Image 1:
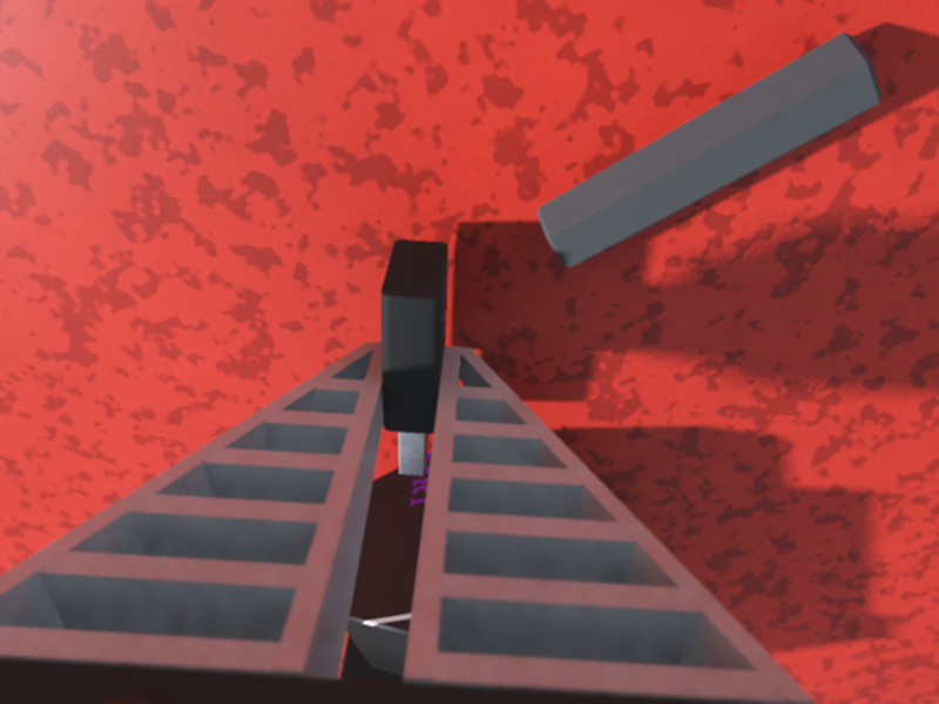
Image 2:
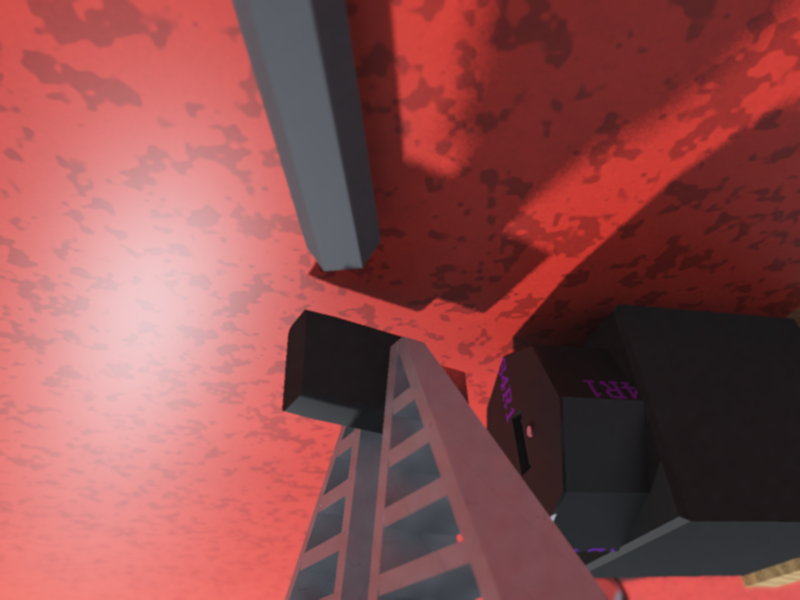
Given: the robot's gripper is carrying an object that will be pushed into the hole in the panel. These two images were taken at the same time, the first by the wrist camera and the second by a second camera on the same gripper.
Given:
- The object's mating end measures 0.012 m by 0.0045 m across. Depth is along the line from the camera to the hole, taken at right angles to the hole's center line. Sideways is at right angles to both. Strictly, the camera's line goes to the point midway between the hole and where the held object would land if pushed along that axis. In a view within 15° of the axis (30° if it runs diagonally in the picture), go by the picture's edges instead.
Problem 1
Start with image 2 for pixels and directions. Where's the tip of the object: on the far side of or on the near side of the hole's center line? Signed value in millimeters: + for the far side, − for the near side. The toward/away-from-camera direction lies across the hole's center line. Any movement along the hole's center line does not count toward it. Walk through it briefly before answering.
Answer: Image 2: tip at [462, 401], hole at [521, 442]
Image 1: tip at [415, 451], hole at [433, 528]
Let g be the gap along the axis, d the offset away from image 2's camera, and s the offset downward in image 2
s ≈ -7.6 mm
In image 2 it looks 11.7 mm out along the axis: 0.92 g + 0.39 d + 0.01 s = 11.7
In image 1 it looks 3.5 mm across the axis (right is positive): -0.64 d - 0.77 s = 3.5
Solving: g = 11.2 mm, d = 3.7 mm
=> 3.7

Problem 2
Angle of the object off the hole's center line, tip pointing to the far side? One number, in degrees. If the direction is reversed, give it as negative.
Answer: 19

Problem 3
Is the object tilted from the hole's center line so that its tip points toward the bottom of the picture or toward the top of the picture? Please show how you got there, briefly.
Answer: Tip at [462, 401]
30 mm back along its center line: [331, 368]
If it were straight, that would be at [315, 395]
The difference has a component of 24.7 px toward the top of the picture
At about 5.32 px/mm, that's 24.7 / 5.32 = 4.6 mm
Its back end leans asin(4.6 / 30) = 9° that way, so its tip points toward the bottom of the picture
=> Down
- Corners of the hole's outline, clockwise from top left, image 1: [423, 504], [448, 500], [443, 555], [416, 559]
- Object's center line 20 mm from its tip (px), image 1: [415, 361]
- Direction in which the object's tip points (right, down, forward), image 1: [-0.05, 0.82, 0.58]
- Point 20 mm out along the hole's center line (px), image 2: [424, 438]
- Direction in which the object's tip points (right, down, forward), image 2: [0.85, 0.28, 0.45]
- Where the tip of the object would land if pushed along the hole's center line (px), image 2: [513, 404]
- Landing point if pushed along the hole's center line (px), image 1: [435, 493]

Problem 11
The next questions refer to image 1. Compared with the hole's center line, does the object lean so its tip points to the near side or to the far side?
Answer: Far side

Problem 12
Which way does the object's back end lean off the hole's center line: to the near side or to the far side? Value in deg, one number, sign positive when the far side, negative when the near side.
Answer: -8
